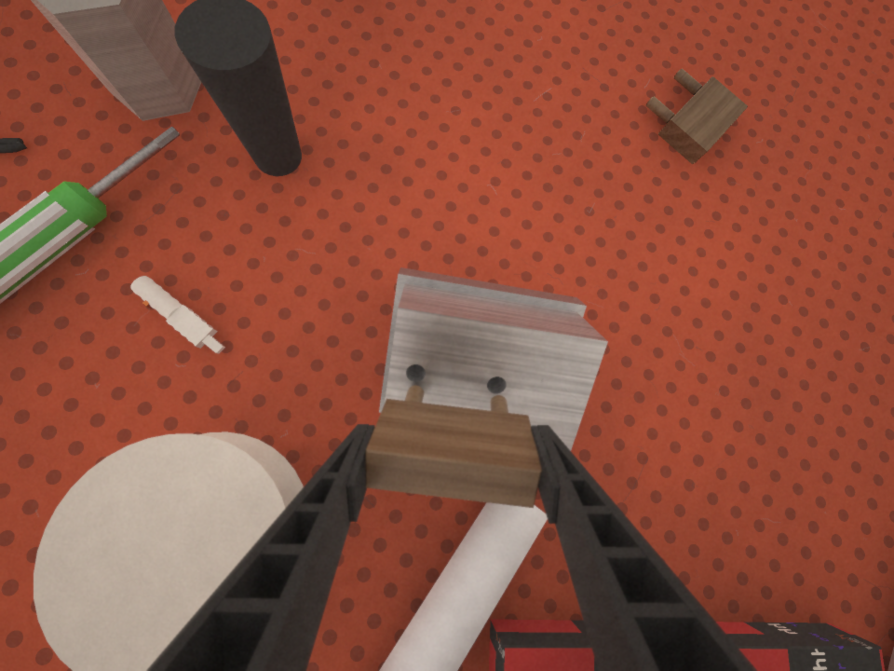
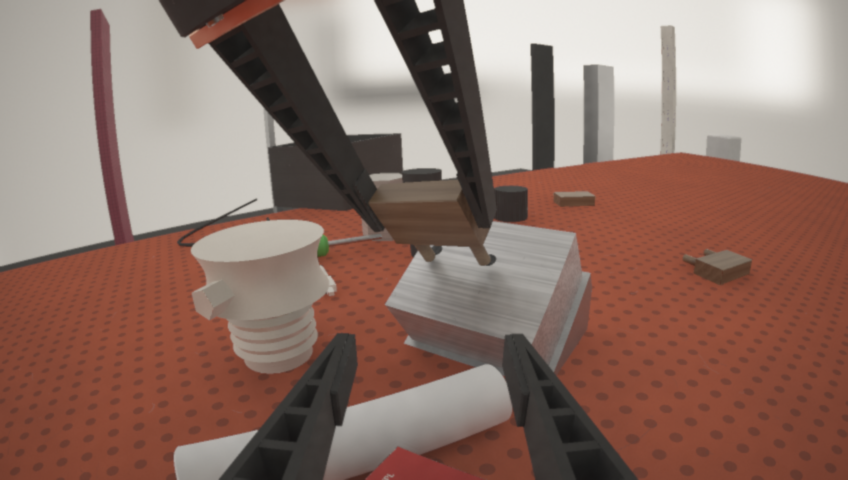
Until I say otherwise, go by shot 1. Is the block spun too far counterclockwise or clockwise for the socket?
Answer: Counterclockwise
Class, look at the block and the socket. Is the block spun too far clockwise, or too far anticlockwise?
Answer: anticlockwise
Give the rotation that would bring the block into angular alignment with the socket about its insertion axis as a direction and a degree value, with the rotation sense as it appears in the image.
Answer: clockwise 4 deg
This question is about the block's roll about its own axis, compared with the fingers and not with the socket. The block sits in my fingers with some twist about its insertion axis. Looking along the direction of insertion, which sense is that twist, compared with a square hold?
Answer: Clockwise
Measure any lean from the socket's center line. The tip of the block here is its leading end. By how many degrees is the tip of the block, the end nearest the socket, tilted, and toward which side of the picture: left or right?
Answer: 5° to the right
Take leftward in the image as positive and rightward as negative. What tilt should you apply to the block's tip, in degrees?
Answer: 5°
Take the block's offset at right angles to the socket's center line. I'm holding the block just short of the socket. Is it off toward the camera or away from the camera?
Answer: It's off away from the camera.
